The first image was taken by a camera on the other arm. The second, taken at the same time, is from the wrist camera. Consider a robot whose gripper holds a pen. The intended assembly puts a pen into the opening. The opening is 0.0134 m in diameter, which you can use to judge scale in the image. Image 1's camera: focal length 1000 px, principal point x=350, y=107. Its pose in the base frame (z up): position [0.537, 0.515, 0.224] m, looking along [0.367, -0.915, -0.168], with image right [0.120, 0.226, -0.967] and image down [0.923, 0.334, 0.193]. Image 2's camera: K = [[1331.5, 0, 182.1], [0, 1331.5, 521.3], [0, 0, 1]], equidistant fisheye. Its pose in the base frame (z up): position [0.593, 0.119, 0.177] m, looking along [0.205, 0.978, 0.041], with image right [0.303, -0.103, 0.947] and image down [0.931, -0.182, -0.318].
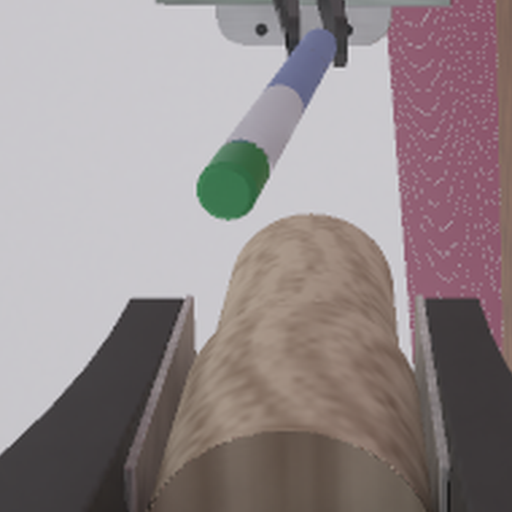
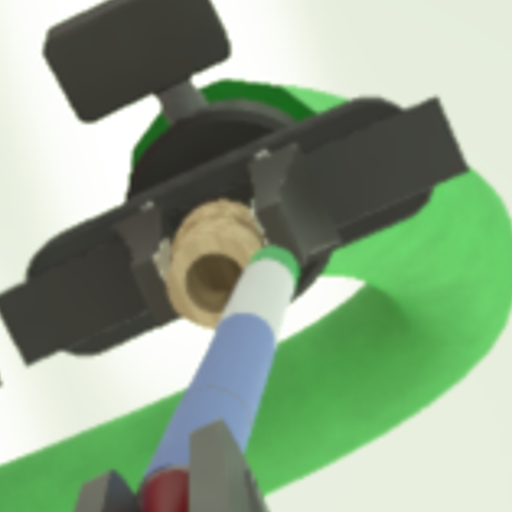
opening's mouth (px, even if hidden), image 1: x=311, y=290
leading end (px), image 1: x=225, y=193
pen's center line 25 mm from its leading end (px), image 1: x=254, y=146
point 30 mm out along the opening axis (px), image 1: x=318, y=206
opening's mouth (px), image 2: x=215, y=283
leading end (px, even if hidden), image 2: x=273, y=270
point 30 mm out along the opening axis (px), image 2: x=208, y=310
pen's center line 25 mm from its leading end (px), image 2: x=261, y=300
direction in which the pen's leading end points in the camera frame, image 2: [0.15, -0.39, 0.91]
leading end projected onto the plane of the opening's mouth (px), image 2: x=273, y=246
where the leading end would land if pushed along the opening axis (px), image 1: x=196, y=274
